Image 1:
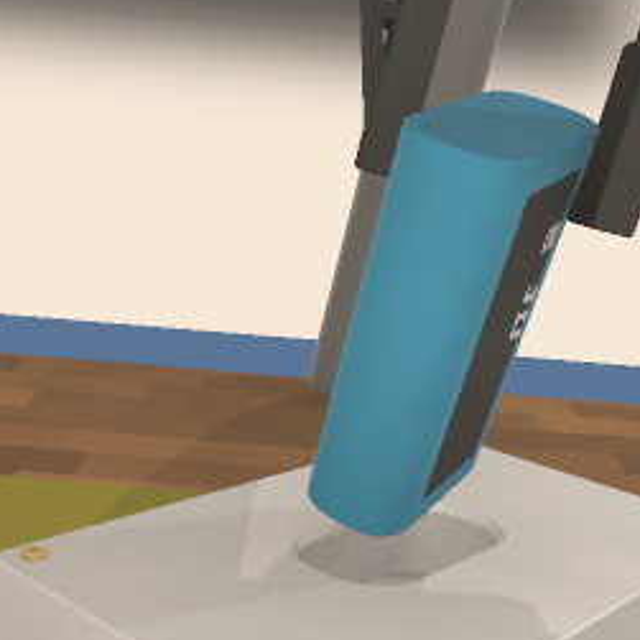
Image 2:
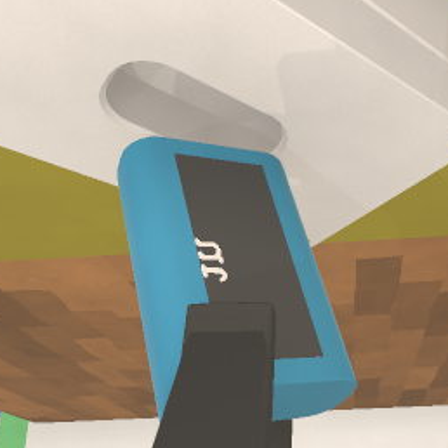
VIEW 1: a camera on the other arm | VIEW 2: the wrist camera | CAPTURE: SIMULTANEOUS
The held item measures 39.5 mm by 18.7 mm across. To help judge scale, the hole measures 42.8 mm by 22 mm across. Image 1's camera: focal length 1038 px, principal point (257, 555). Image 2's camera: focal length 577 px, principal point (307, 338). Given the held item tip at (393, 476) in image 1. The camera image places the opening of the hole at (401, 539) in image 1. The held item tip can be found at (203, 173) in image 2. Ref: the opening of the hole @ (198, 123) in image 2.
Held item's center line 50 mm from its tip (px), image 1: (483, 197)
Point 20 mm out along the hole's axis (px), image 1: (417, 433)
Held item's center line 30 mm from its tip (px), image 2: (230, 275)
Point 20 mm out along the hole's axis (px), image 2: (195, 195)
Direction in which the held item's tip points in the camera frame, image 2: [-0.27, -0.86, 0.43]
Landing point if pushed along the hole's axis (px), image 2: (205, 131)
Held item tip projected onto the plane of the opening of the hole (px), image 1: (385, 539)
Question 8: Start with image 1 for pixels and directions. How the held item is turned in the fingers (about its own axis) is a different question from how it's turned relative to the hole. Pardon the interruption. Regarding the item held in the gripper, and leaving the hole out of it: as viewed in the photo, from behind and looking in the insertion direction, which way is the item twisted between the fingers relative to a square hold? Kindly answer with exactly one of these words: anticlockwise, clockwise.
clockwise
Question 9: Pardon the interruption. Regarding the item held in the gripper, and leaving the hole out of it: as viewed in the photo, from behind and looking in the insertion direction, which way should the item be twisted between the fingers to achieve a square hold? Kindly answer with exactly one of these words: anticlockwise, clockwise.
anticlockwise
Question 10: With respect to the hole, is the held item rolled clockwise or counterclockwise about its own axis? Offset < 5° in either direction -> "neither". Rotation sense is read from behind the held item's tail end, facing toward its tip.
Counterclockwise
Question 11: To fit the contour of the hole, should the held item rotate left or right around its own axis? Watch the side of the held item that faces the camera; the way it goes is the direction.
Left
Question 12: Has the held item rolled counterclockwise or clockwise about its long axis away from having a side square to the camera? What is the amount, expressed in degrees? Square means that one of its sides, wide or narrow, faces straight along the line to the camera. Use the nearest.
Clockwise, 19°
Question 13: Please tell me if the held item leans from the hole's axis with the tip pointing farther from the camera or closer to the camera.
Farther
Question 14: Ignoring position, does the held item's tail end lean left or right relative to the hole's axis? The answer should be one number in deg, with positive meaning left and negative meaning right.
-9
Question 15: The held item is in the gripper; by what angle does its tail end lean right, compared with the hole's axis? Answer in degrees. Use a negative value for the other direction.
9
